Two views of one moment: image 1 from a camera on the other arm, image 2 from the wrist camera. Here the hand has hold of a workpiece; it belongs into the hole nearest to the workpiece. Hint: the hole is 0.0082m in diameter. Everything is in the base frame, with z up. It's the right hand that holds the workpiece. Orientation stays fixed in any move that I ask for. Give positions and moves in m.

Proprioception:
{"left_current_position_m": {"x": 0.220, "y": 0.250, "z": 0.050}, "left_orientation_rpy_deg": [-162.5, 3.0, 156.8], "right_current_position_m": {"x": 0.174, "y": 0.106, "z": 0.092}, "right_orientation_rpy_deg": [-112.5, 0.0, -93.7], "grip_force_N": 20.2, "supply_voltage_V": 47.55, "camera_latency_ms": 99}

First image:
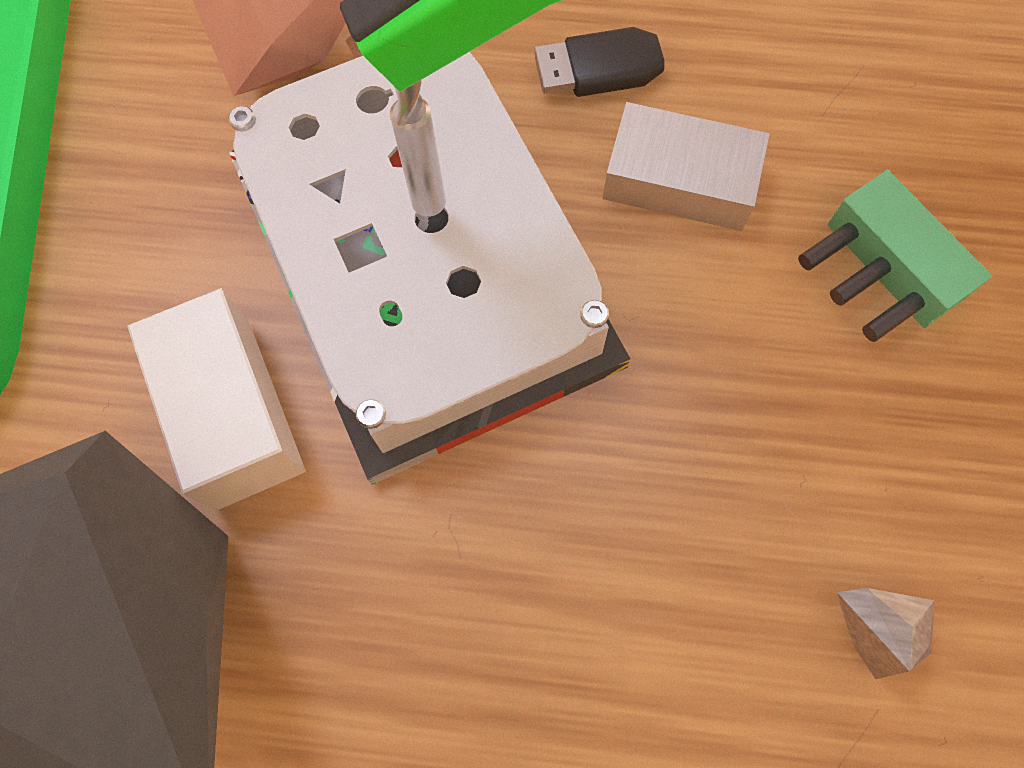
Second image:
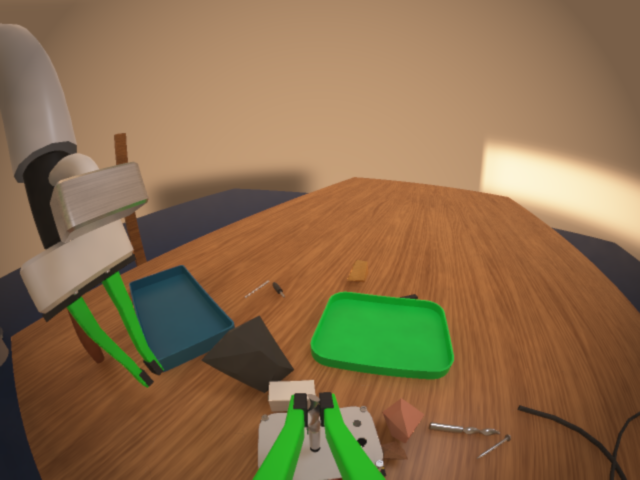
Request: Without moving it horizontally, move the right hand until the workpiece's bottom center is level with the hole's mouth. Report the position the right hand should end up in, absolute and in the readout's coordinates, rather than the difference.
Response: {"x": 0.174, "y": 0.106, "z": 0.085}
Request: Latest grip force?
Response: 20.2 N
